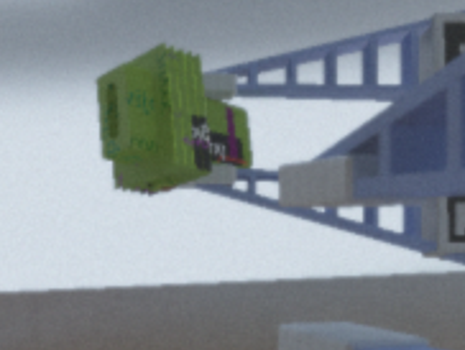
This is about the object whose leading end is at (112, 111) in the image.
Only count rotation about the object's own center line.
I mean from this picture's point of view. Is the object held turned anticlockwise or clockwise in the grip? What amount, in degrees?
anticlockwise, 9 degrees
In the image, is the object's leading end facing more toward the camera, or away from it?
toward
